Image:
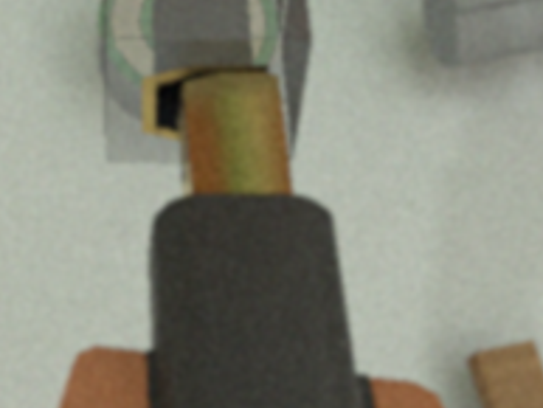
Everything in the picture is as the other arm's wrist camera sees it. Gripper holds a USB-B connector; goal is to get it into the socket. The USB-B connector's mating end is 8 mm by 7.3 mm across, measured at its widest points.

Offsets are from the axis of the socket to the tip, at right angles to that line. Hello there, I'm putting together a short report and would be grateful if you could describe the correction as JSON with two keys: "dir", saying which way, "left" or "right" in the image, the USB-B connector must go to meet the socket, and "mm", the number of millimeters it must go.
{"dir": "left", "mm": 2}

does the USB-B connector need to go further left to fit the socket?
yes

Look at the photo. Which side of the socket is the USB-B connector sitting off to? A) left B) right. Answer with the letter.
B

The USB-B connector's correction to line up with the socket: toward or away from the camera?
Away

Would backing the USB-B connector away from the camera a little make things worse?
No
